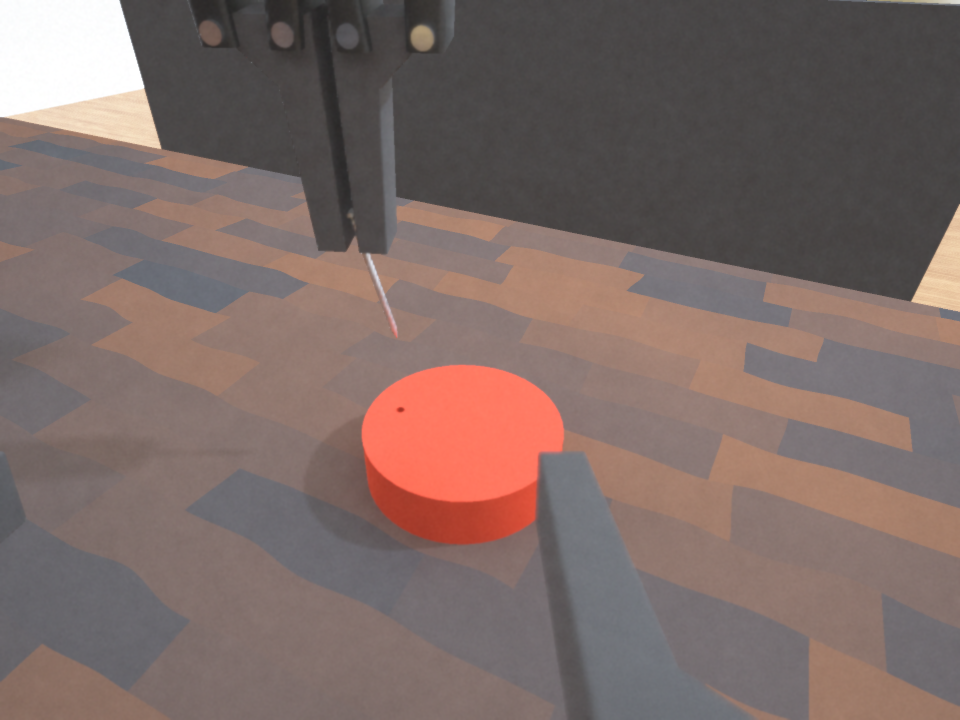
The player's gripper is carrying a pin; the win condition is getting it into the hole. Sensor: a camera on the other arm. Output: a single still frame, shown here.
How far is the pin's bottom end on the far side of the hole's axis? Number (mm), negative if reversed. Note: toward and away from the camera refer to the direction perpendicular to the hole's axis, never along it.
3
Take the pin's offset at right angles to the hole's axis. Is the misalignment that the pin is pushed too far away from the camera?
Yes
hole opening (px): (400, 409)
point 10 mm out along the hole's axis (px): (398, 384)
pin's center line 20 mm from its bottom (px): (374, 277)
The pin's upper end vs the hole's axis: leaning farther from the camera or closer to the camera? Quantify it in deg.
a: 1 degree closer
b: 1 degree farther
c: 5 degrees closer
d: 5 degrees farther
d
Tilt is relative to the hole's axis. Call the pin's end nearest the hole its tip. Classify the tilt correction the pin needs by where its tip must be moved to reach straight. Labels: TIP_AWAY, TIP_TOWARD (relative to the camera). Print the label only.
TIP_AWAY
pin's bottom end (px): (397, 337)
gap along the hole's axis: 25 mm
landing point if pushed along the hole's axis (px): (402, 404)
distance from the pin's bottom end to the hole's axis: 3 mm
